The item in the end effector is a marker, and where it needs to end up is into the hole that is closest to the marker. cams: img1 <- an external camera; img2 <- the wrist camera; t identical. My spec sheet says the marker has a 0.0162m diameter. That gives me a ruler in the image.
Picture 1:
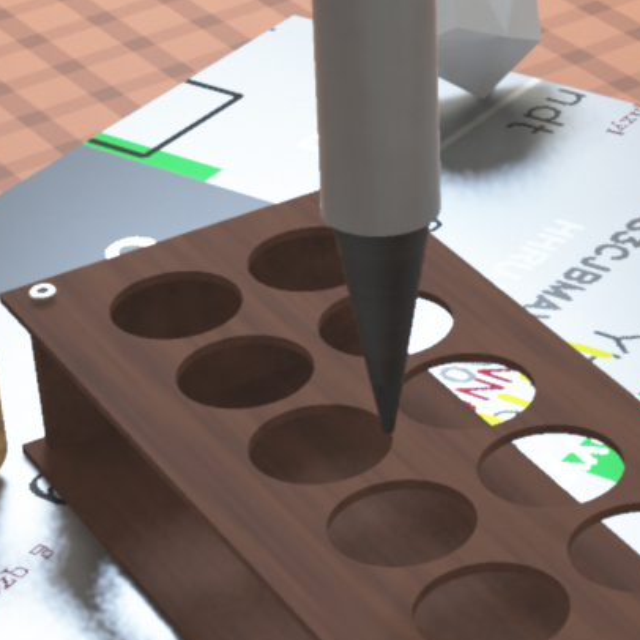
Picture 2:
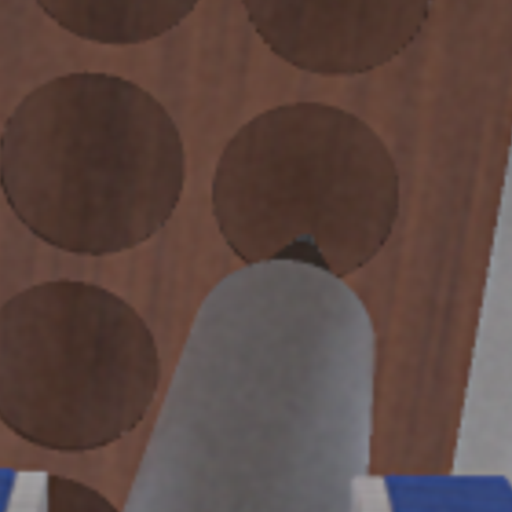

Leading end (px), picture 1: (388, 430)
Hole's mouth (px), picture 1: (401, 522)
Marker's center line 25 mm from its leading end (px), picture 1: (383, 269)
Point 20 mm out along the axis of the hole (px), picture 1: (391, 401)
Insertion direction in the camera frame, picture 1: [0.06, 0.89, 0.45]
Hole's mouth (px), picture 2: (305, 194)
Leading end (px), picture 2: (305, 240)
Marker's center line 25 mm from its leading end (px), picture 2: (289, 315)
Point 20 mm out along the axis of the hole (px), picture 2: (306, 241)
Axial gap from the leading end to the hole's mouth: 14.6 mm
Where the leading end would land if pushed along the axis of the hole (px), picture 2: (305, 206)
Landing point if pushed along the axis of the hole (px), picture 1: (395, 518)

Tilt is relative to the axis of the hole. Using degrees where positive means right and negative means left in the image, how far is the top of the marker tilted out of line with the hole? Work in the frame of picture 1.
3°

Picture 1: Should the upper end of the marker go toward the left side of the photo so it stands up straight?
Yes

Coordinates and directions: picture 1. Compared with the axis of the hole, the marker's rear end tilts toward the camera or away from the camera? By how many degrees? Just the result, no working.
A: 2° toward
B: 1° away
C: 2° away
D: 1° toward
C

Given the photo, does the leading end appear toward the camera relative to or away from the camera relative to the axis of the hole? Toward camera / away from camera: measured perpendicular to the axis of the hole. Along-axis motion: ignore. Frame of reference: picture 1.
Away

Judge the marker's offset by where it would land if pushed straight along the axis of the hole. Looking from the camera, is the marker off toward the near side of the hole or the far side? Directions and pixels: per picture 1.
Far side

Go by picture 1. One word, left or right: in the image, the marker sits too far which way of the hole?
left

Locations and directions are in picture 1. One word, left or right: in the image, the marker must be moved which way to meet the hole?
right

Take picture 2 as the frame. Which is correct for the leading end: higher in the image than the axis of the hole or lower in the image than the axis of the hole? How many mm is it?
Lower, 1.4 mm

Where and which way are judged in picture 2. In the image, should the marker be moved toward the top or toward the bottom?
Top
